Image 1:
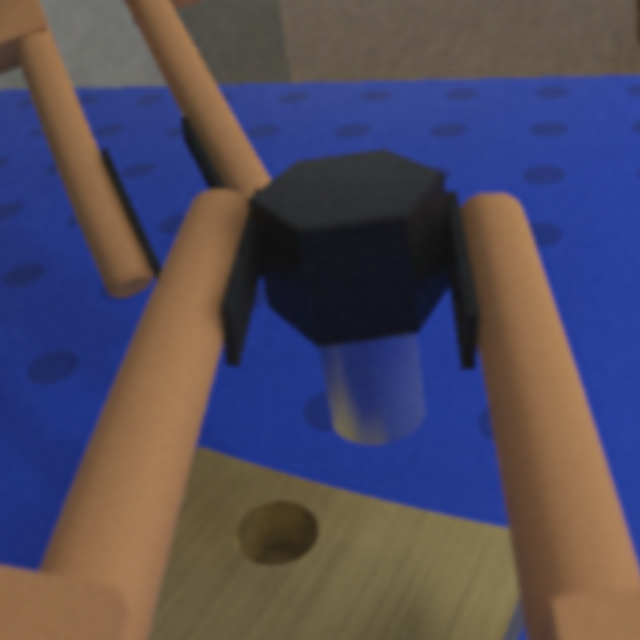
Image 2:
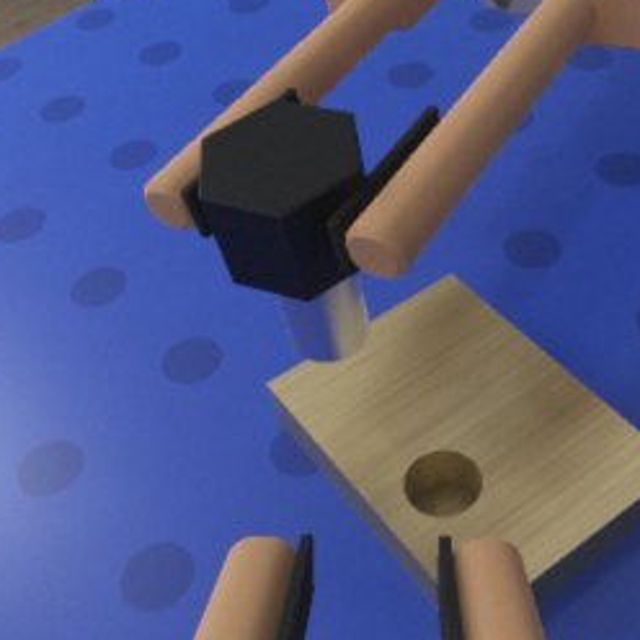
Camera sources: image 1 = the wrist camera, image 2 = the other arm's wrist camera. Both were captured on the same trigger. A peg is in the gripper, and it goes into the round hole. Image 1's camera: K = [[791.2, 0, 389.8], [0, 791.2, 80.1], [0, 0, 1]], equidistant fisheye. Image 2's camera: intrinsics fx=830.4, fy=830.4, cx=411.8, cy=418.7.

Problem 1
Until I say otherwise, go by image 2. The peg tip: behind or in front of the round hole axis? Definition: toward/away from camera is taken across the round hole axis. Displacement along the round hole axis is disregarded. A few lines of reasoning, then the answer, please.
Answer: Image 2: tip at (330, 331), round hole at (442, 482)
Image 1: tip at (378, 413), round hole at (276, 532)
Let g be the gap along the axis, d the offset away from image 2's camera, and s the offset to the right in image 2
s ≈ -18.2 mm
In image 2 it looks 33.1 mm out along the axis: 0.53 g + 0.84 d + 0.08 s = 33.1
In image 1 it looks 15.1 mm out along the axis: 0.65 g - 0.72 d - 0.25 s = 15.1
Solving: g = 36.4 mm, d = 18.2 mm
=> Behind

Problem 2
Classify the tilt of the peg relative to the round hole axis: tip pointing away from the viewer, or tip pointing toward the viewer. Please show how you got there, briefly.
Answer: Tip at (330, 331)
30 mm back along its center line: (298, 221)
If it were straight, that would be at (303, 216)
The difference has a component of 4.1 px toward the viewer
At about 3.68 px/mm, that's 4.1 / 3.68 = 1.1 mm
Its top leans asin(1.1 / 30) = 2° that way, so its tip points away from the viewer
=> Away

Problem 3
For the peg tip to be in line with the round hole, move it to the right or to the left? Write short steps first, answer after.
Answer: Tip at (330, 331), round hole at (442, 482)
Gap along the axis ≈ 36.4 mm
Pushed straight in, it lands at (355, 433)
Its miss has a component of 77.8 px to the left
Scale that way ≈ 4.27 px/mm
Offset = 77.8 / 4.27 = 18.2 mm
=> Right

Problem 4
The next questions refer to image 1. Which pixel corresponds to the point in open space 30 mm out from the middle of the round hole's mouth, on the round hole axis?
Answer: (246, 434)

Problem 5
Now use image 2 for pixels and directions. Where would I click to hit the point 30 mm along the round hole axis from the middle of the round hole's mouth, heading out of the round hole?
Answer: (434, 403)

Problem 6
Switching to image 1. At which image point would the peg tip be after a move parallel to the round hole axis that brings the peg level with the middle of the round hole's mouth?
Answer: (398, 537)

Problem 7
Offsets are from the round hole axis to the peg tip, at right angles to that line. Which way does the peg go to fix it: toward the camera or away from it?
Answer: Away from the camera, 8.5 mm.

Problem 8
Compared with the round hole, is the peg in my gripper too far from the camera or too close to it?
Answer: It's too close to the camera.

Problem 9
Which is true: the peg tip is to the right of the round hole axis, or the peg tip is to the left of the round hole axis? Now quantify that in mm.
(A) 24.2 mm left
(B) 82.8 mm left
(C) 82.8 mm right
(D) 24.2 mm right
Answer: D

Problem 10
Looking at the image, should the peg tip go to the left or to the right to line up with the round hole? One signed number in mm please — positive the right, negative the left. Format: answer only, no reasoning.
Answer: -24.2
